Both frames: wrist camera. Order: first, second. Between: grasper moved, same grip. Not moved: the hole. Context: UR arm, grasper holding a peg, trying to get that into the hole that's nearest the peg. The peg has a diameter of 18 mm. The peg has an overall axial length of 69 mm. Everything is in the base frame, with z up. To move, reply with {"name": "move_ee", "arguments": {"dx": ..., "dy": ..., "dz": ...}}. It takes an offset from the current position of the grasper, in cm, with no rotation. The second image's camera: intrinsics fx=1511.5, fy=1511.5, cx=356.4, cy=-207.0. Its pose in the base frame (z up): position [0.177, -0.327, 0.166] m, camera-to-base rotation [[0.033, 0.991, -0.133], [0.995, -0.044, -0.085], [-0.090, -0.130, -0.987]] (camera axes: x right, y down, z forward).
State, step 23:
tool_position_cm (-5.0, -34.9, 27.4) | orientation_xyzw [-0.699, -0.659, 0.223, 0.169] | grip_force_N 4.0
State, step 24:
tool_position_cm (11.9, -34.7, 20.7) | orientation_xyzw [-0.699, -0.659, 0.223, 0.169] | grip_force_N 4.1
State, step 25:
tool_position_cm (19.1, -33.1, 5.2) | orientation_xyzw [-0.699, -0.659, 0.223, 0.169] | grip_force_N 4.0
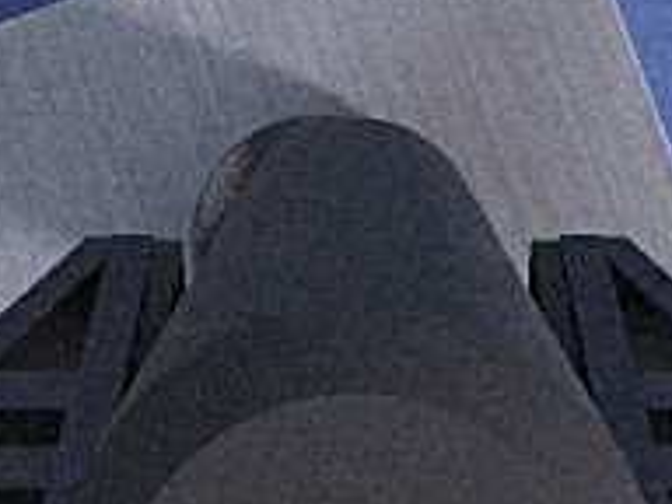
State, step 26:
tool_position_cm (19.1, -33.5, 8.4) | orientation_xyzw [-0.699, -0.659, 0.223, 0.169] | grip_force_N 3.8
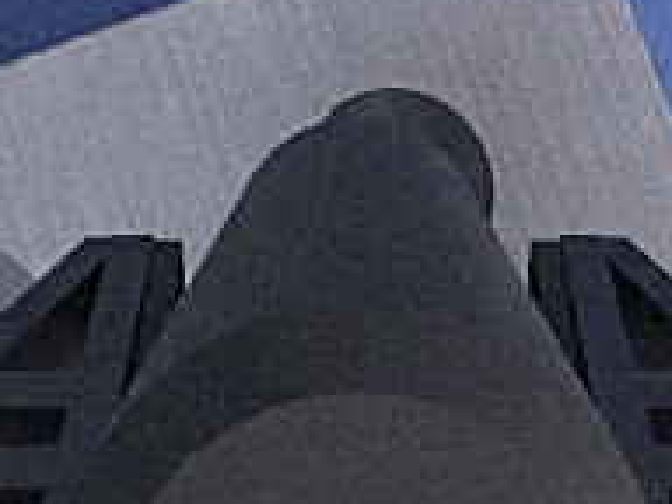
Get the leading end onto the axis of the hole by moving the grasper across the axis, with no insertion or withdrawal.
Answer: {"name": "move_ee", "arguments": {"dx": 0.1, "dy": 0.0, "dz": 0.0}}
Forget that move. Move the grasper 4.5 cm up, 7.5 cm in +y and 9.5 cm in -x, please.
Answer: {"name": "move_ee", "arguments": {"dx": -9.5, "dy": 7.5, "dz": 4.5}}
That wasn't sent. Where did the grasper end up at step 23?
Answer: (-5.0, -34.9, 27.4)
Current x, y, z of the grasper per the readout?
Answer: (19.1, -33.5, 8.4)
